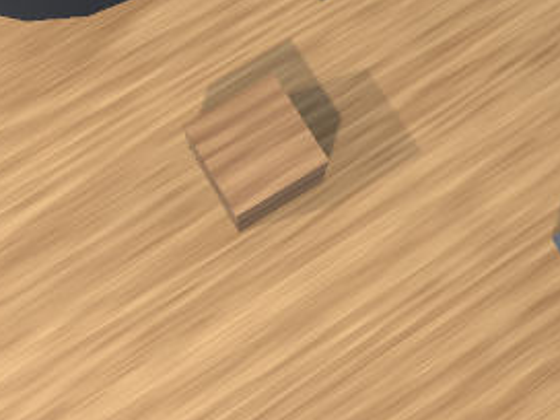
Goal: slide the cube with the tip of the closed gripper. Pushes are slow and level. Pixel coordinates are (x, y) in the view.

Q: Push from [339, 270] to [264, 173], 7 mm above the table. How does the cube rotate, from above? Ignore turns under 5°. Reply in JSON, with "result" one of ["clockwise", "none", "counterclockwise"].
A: {"result": "none"}
